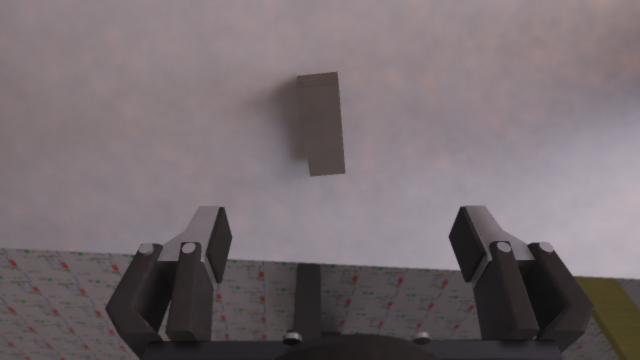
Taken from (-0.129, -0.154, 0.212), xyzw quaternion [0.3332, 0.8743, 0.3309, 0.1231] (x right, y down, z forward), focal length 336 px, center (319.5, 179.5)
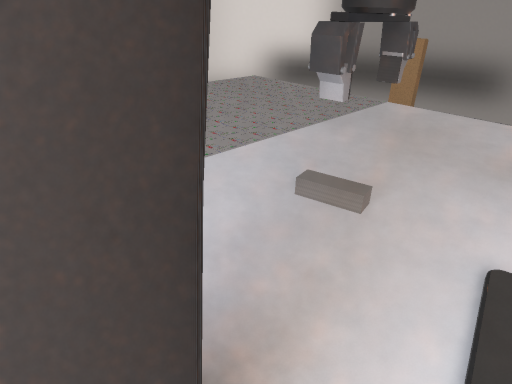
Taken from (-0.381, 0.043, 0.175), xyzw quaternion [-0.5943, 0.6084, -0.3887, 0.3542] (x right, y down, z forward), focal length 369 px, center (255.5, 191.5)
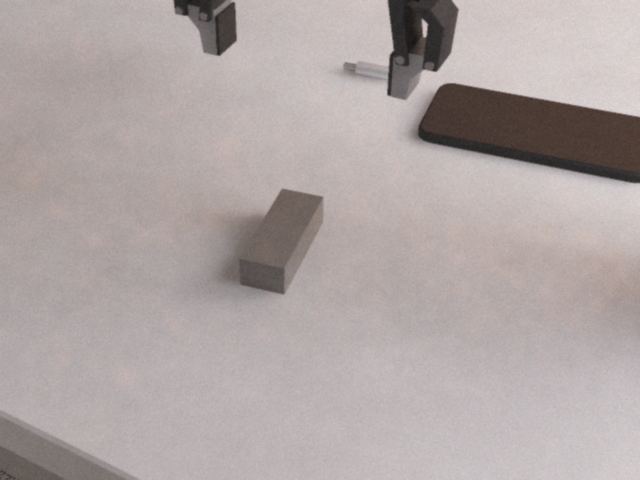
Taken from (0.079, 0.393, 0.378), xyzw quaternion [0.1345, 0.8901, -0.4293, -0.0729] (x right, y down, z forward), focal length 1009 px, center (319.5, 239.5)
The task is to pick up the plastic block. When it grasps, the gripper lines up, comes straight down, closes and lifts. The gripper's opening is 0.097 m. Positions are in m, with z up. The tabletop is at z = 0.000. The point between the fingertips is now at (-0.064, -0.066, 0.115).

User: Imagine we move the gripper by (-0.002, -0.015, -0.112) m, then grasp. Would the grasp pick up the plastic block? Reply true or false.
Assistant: true

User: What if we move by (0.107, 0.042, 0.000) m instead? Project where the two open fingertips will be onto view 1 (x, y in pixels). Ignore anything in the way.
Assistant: (175, 331) and (328, 330)

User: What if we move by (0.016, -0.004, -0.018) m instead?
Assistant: (207, 204) and (408, 204)

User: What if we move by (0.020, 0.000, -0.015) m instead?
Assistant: (209, 216) and (407, 215)

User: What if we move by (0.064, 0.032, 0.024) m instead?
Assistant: (190, 346) and (381, 345)

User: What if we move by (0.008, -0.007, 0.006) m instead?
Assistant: (199, 233) and (431, 232)

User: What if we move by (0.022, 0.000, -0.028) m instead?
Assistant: (213, 200) and (398, 199)

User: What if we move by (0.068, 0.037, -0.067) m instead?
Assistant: (228, 220) and (362, 219)

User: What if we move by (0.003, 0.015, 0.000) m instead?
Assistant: (250, 241) and (461, 241)
